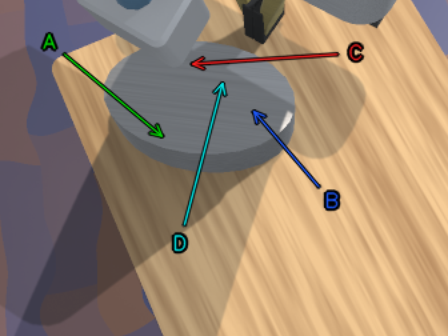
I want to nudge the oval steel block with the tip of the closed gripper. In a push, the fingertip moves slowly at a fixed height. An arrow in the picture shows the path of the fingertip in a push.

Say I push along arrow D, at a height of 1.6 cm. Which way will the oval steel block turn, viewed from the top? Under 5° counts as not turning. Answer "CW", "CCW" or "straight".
CCW
